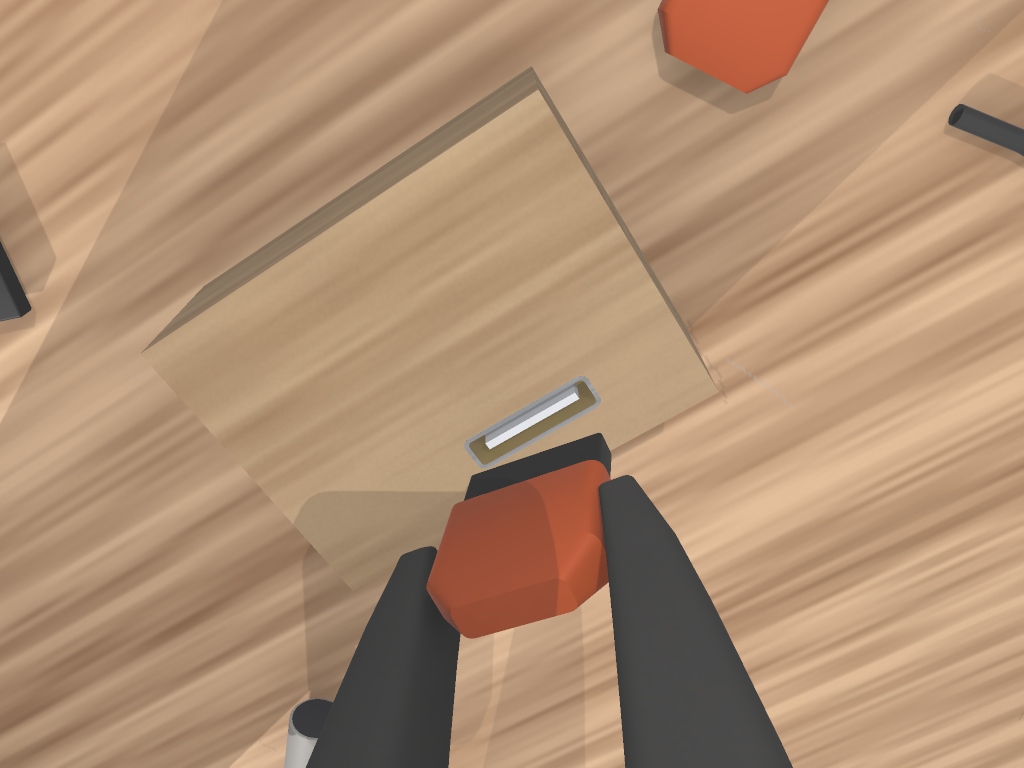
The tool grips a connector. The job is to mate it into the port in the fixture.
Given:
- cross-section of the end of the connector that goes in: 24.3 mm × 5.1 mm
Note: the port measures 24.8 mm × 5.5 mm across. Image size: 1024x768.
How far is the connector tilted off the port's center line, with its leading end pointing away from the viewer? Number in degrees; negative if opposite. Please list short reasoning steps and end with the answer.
If it were straight, the connector would be seen about 31° from end-on
It's seen about 32° from end-on
Its back end leans 32 - 31 = 1° away from the viewer, so its leading end points toward the viewer
Final answer: -1
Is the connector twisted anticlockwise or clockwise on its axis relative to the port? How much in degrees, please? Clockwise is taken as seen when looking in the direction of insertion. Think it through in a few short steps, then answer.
Across its leading end, its midline runs from (476, 486) to (606, 443)
Matched to the port, that would run from (481, 493) to (602, 435)
So it's rolled about 7° clockwise
Final answer: clockwise, 7 degrees
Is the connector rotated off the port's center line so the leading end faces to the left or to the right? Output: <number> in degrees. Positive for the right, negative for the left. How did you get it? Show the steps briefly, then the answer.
Leading end at (540, 465)
30 mm back along its center line: (518, 579)
If it were straight, that would be at (548, 576)
The difference has a component of 29.8 px to the left
At about 7.2 px/mm, that's 29.8 / 7.2 = 4.1 mm
Its back end leans asin(4.1 / 30) = 8° that way, so its leading end points to the right
Final answer: 8
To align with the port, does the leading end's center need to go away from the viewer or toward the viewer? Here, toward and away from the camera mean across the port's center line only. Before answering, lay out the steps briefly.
Leading end at (540, 465), port at (531, 423)
Gap along the axis ≈ 14.0 mm
Pushed straight in, it lands at (537, 426)
Its miss has a component of 3.5 px away from the viewer
Scale that way ≈ 4.81 px/mm
Offset = 3.5 / 4.81 = 0.7 mm
Final answer: toward
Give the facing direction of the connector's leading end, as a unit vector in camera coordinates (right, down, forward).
[0.13, -0.45, 0.89]
